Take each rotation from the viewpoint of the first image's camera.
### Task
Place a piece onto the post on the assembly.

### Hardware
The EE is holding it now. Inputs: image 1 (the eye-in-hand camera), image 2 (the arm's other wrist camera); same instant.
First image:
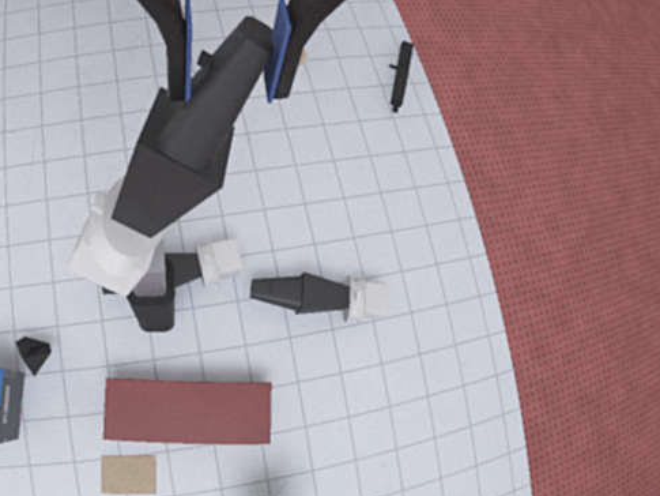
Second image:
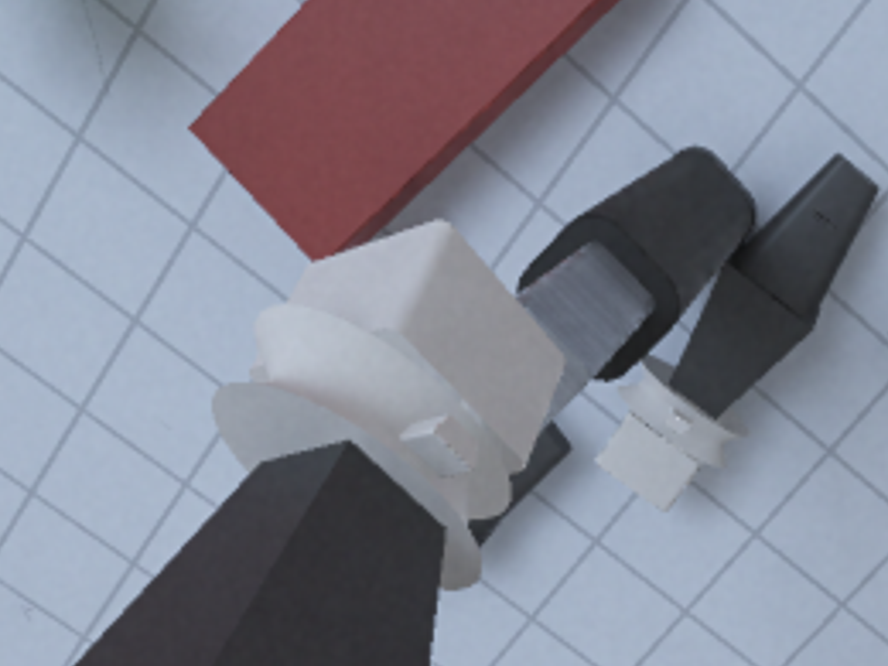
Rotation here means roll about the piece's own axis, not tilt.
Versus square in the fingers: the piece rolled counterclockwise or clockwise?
clockwise
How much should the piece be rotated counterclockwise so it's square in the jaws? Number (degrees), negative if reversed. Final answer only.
+15
